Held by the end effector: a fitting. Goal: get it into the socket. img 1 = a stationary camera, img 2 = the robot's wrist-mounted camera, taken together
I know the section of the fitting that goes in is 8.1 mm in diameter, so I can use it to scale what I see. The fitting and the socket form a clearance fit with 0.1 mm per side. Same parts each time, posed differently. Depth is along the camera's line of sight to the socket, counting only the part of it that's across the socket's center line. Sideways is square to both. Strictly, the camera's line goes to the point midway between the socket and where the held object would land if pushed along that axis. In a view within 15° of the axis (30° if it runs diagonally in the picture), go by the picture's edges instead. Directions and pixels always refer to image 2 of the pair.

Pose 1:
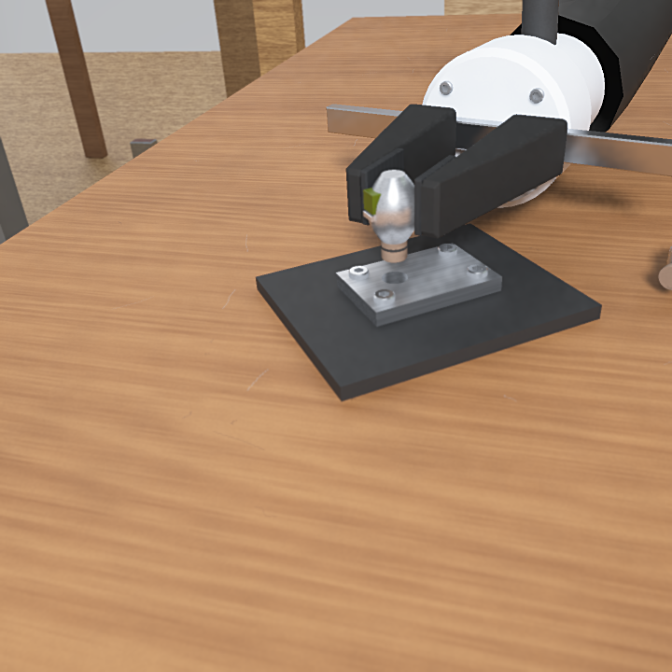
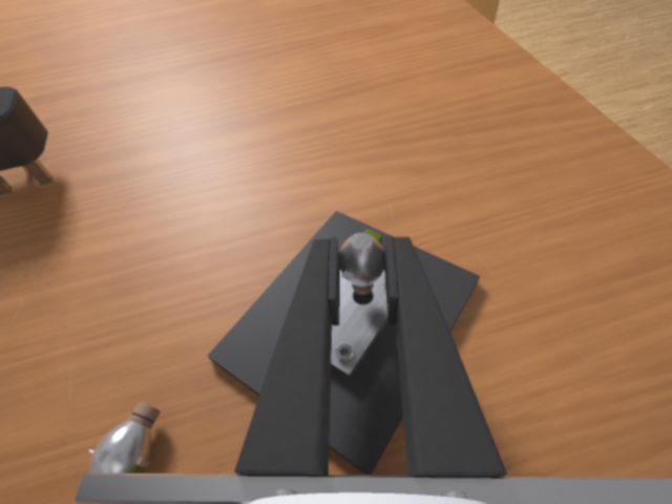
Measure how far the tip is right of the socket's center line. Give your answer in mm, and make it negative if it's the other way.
0.0

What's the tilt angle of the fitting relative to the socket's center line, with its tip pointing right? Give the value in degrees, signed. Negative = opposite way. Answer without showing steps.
0

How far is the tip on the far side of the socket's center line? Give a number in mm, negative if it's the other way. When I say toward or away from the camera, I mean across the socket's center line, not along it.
0.0
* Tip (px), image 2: (362,285)

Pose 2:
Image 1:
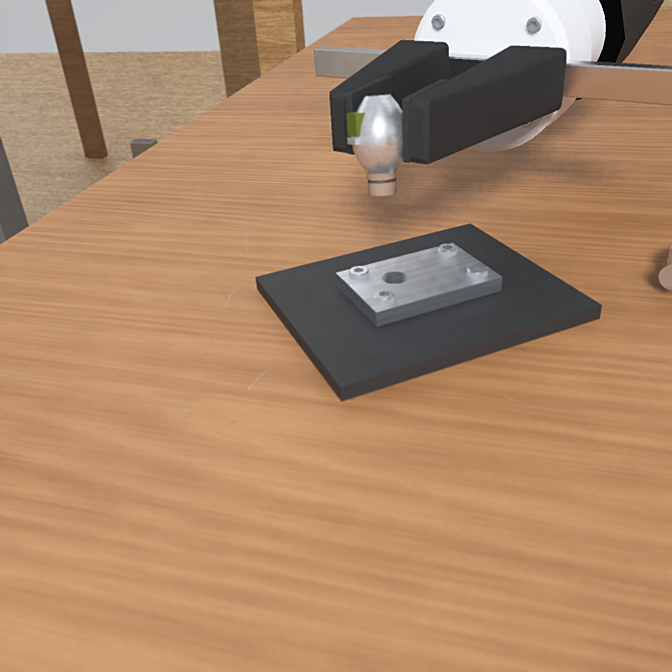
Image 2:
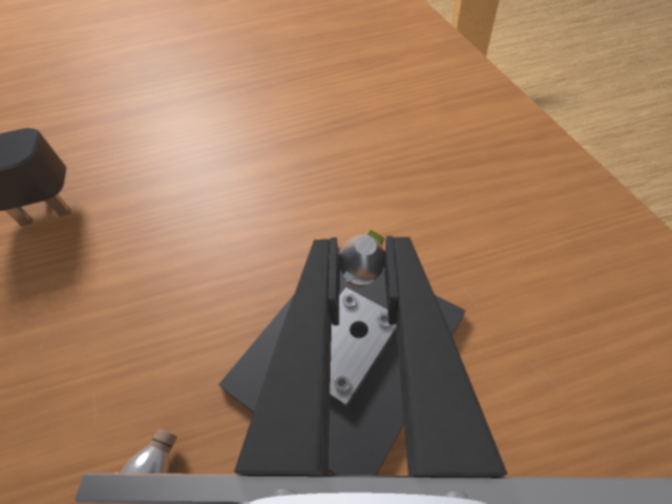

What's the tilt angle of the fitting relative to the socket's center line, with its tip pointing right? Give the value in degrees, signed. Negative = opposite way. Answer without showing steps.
-7

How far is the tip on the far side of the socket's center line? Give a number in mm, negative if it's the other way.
+6.2
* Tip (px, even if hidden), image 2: (357,278)

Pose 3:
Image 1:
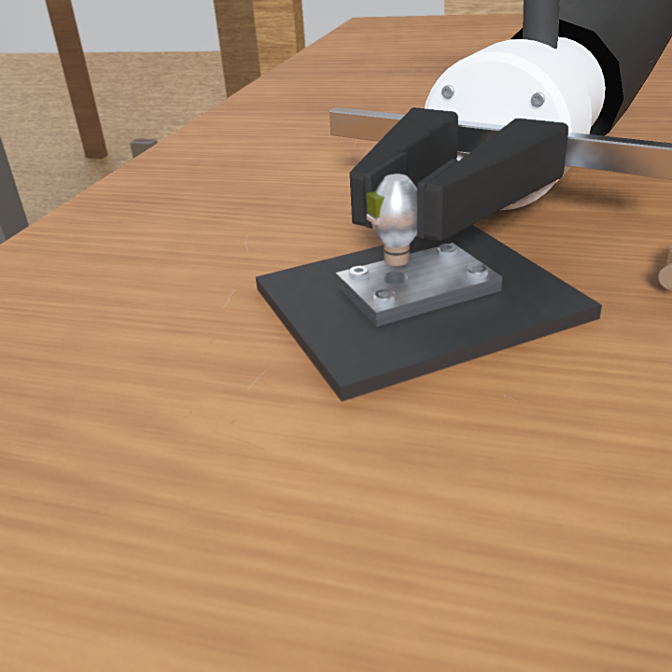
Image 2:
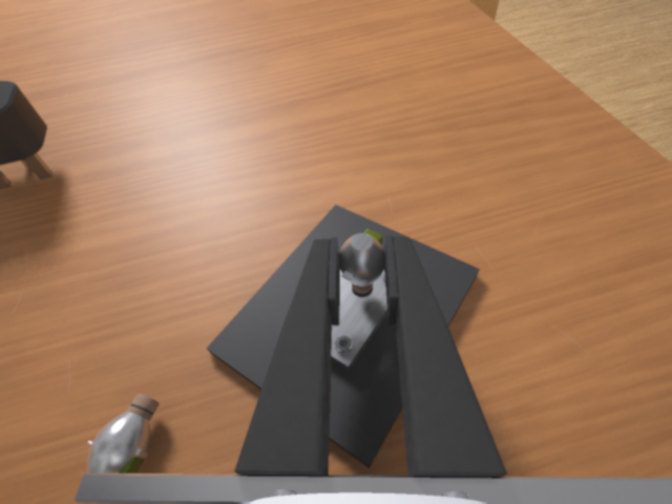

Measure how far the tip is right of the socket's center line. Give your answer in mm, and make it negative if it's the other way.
0.0

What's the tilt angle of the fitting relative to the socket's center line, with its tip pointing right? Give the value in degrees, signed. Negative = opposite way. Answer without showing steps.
0

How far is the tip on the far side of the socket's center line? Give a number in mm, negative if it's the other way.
-1.6
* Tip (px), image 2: (362,284)

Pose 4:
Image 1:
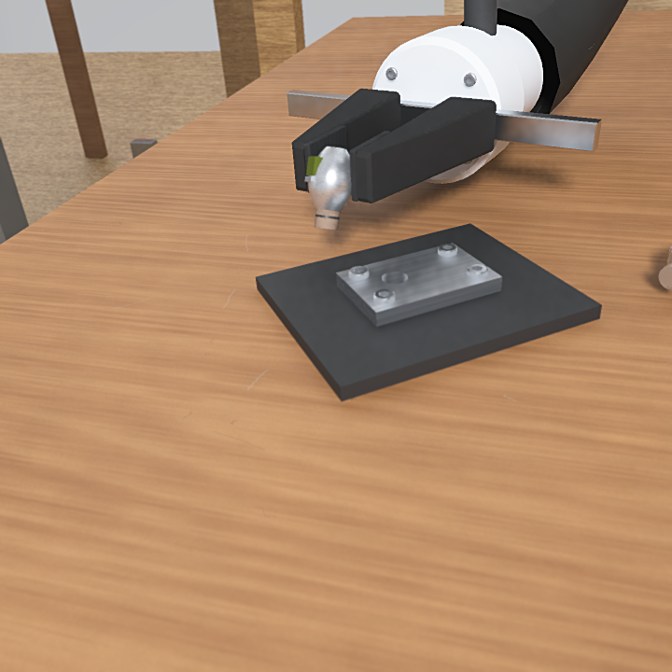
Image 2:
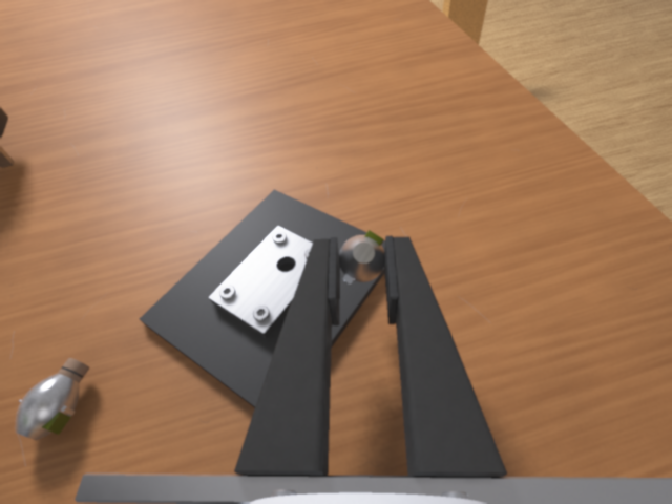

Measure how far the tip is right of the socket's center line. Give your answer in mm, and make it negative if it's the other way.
+28.8

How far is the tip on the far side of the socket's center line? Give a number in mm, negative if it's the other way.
-12.8
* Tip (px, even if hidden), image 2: (359,266)

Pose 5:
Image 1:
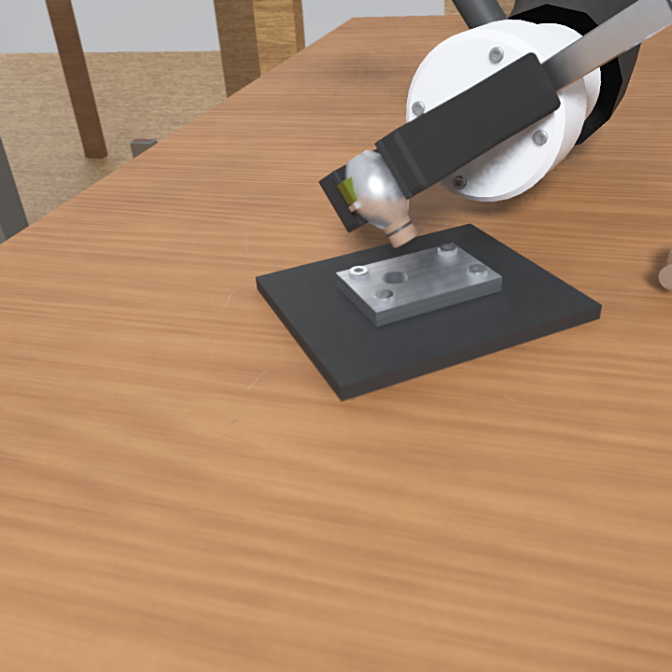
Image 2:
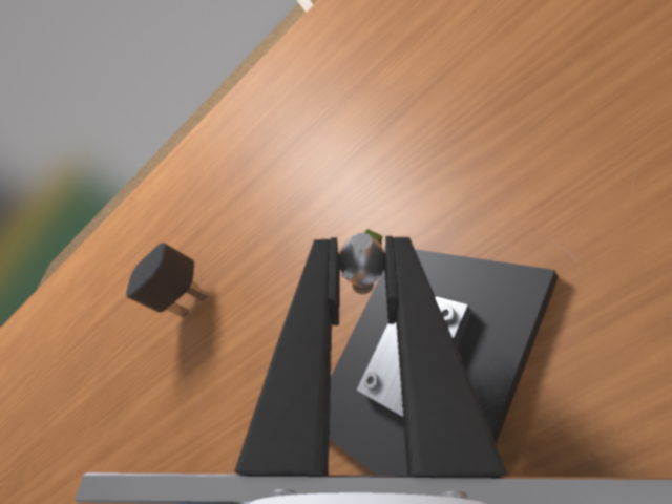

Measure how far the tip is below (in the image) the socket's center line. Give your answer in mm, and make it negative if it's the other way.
-0.3

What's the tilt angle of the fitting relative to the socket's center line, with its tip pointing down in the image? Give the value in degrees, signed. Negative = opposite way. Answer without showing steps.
+24

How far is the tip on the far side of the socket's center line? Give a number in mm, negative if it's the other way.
+18.2
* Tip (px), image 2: (362,285)
